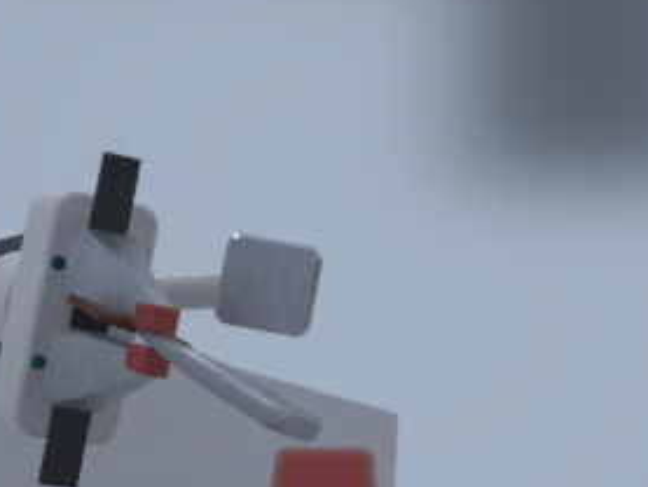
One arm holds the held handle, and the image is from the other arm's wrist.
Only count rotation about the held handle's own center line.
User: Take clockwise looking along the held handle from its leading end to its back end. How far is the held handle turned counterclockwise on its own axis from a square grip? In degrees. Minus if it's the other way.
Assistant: -9
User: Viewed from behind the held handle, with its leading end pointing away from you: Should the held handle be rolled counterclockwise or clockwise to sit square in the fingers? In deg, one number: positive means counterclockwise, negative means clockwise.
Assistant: -9
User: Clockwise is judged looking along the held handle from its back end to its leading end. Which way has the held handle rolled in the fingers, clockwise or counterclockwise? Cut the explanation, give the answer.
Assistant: Counterclockwise
